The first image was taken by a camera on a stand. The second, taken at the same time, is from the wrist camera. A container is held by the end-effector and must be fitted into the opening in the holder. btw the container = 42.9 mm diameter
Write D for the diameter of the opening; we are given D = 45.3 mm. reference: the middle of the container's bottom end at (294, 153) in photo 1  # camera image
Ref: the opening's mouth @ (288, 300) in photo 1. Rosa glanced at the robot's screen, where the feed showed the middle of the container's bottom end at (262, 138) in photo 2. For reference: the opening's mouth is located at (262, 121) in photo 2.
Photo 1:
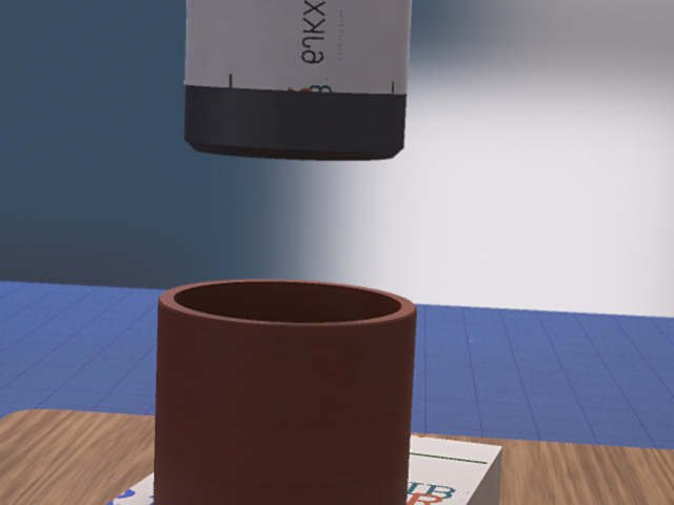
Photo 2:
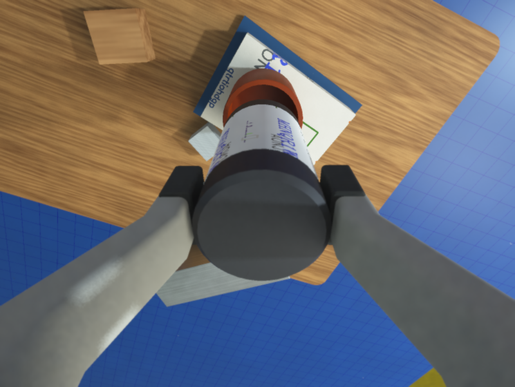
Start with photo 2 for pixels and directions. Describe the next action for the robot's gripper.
It's lined up and straight, so guide it straight in.

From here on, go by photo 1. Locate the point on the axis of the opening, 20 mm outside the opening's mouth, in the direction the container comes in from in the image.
(291, 200)

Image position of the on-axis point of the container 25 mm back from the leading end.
(298, 23)

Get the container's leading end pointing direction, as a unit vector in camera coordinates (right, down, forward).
[-0.04, 0.99, 0.14]

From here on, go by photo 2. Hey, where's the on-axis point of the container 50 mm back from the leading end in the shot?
(261, 182)

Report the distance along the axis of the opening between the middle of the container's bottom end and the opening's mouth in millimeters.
29.3 mm

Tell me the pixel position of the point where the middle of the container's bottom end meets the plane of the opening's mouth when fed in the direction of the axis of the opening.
(262, 121)

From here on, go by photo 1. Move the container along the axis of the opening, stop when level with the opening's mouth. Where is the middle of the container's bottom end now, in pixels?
(288, 300)
